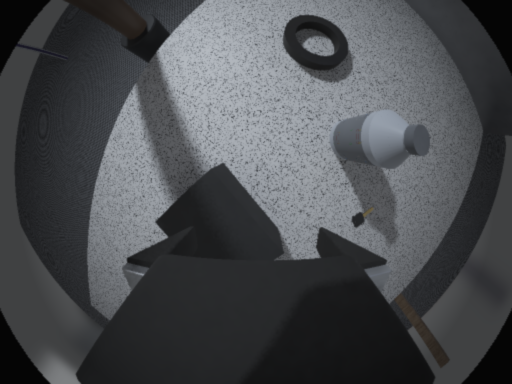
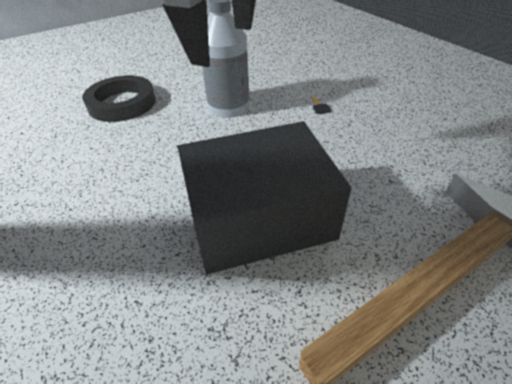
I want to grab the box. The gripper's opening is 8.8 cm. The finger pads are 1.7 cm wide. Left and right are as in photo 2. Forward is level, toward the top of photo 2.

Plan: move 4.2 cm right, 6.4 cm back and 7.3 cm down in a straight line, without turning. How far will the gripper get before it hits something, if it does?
All the way
